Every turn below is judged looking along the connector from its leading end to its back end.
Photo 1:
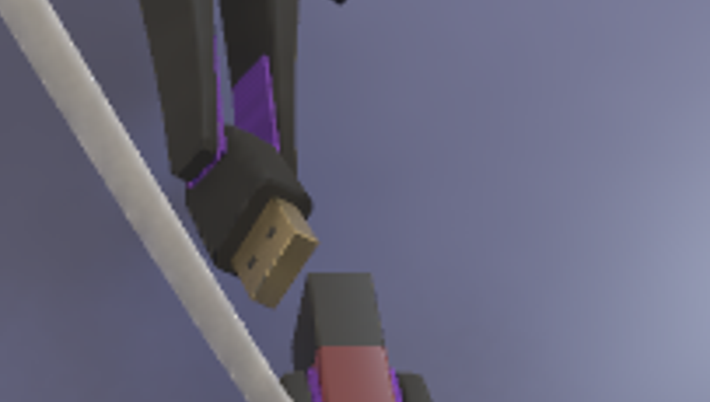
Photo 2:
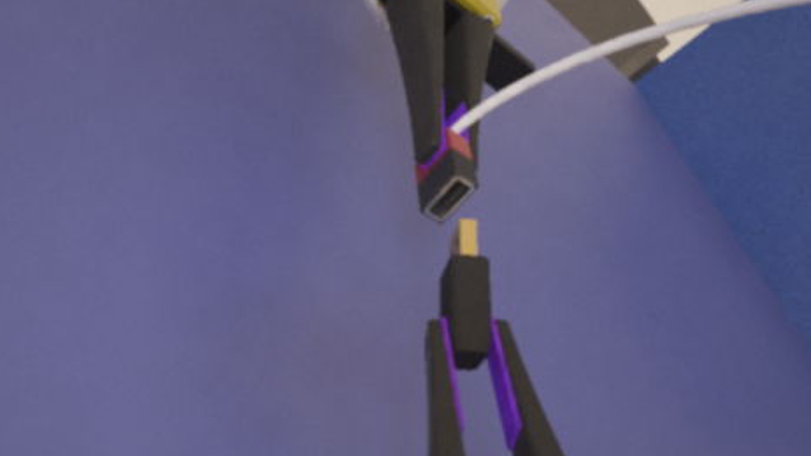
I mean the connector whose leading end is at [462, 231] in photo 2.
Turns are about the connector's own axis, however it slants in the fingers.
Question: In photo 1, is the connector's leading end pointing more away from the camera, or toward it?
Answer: toward

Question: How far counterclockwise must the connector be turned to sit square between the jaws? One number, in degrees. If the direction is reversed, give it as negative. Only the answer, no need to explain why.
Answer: -3
